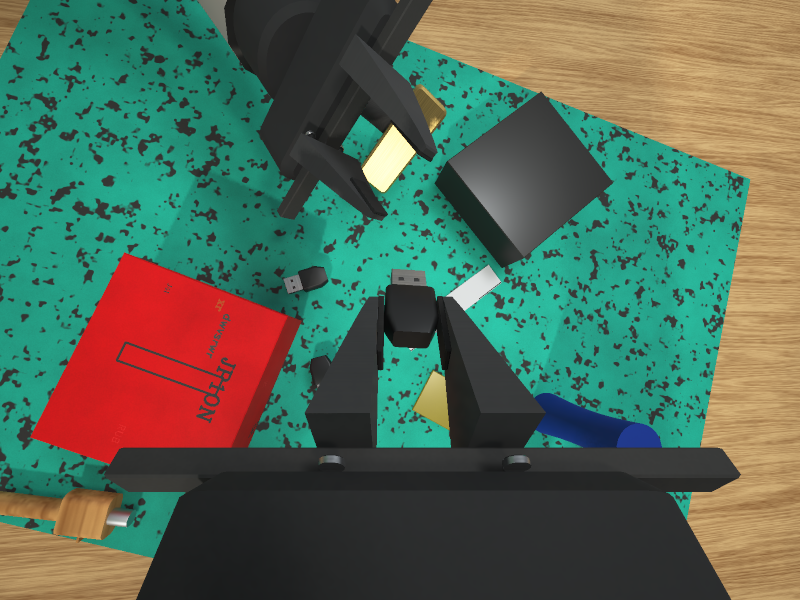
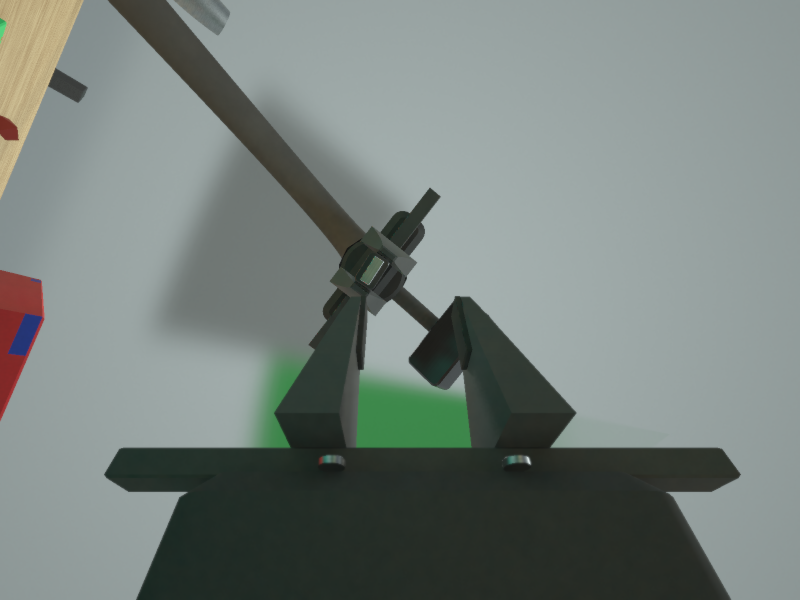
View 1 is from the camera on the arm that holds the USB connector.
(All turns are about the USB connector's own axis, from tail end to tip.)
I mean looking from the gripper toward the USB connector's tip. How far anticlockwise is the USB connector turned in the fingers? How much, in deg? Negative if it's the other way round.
-5
